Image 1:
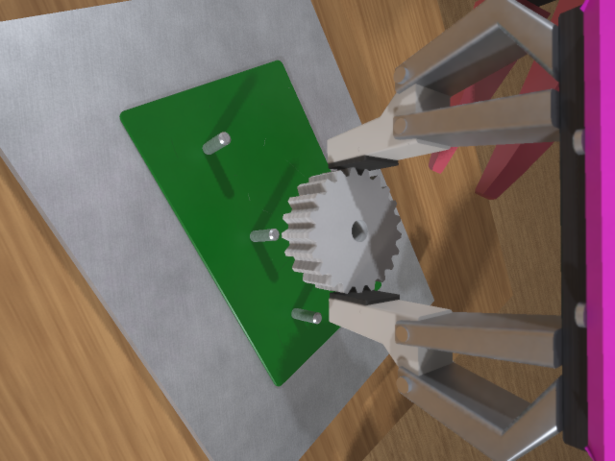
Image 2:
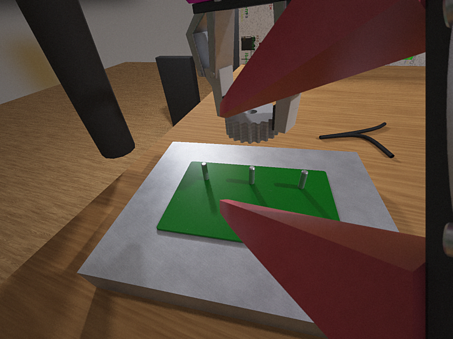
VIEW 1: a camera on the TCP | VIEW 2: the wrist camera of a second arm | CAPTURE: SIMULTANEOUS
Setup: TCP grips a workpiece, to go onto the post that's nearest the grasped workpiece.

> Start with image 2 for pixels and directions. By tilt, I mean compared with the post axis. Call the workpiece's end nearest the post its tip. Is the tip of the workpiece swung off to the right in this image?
Yes.

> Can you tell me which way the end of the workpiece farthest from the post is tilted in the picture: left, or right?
Left

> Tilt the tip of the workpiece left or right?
Left
